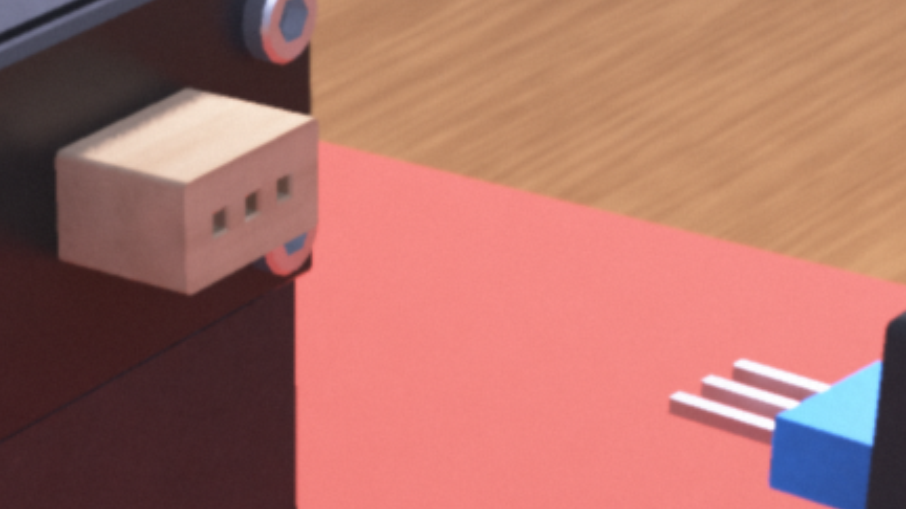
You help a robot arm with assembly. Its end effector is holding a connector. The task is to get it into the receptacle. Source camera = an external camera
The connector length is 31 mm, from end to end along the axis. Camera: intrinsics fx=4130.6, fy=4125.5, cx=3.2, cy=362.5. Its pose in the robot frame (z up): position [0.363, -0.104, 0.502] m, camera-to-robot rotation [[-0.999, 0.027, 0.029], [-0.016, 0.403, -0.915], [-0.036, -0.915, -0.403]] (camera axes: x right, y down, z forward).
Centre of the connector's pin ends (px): (705, 386)
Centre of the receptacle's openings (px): (253, 205)
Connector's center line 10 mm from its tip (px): (854, 432)
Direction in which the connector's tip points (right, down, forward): [-0.76, -0.26, 0.60]
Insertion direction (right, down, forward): [-0.78, -0.23, 0.58]
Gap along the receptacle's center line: 35.0 mm
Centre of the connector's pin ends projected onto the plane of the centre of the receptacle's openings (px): (225, 261)
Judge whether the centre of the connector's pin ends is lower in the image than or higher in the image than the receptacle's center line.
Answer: Lower
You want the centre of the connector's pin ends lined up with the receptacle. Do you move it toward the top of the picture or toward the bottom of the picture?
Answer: Up
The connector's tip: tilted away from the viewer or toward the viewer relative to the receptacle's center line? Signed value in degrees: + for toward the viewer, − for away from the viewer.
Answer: -1
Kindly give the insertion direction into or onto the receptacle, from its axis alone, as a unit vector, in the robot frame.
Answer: [0.79, -0.61, 0.00]
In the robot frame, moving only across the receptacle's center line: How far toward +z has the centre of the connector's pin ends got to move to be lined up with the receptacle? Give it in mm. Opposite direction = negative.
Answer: 2.9
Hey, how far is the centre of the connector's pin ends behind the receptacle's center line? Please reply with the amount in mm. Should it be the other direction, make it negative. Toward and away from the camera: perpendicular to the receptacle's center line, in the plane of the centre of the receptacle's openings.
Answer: -1.5
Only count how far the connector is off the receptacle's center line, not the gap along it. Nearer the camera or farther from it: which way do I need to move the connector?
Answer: Farther from it.
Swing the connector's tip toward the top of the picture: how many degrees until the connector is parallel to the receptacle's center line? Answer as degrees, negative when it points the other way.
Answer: -2
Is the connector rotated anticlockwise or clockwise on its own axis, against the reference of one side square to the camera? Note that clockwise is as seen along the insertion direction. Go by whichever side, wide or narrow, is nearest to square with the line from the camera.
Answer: Anticlockwise
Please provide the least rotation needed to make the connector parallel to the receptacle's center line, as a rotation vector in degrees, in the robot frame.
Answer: [1, 1, 2]
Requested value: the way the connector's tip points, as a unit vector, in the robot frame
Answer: [0.77, -0.64, 0.03]
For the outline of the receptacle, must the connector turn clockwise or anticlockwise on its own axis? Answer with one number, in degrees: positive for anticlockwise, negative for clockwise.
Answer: 3
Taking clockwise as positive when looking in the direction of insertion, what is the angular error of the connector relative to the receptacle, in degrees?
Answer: 3°
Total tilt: 3 degrees
